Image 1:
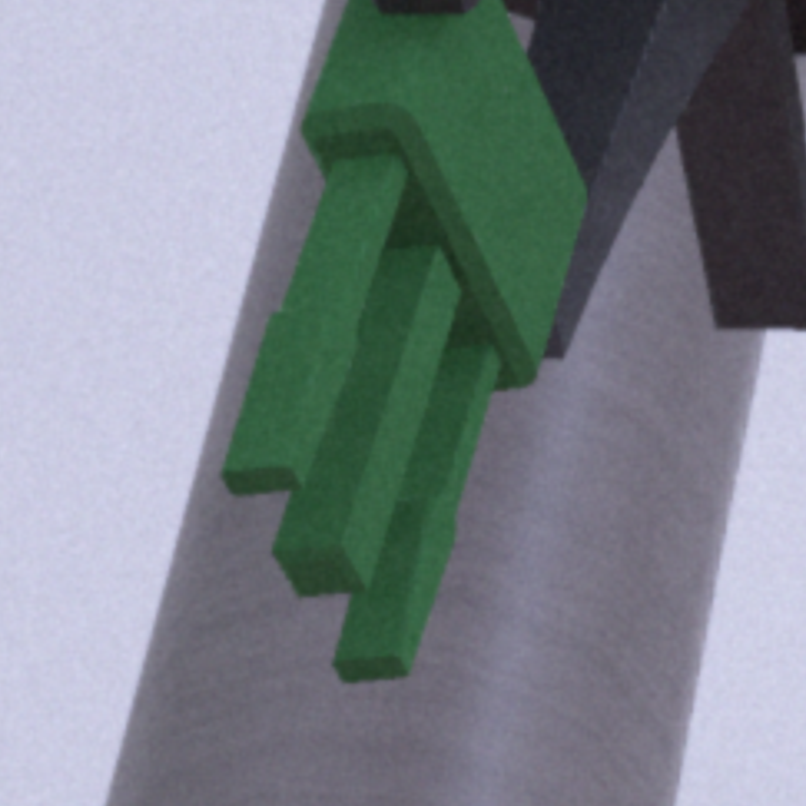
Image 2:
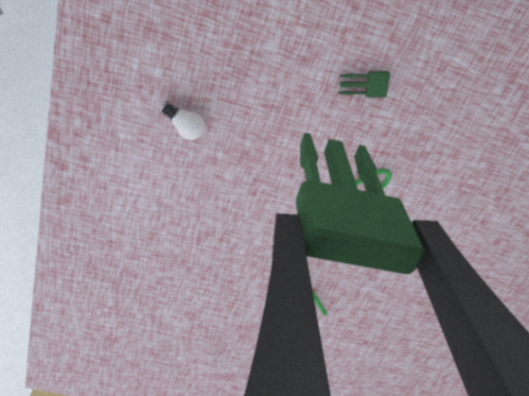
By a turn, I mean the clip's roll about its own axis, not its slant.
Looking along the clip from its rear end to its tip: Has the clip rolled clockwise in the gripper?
Yes
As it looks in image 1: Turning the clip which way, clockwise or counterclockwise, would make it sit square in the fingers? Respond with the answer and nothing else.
Clockwise
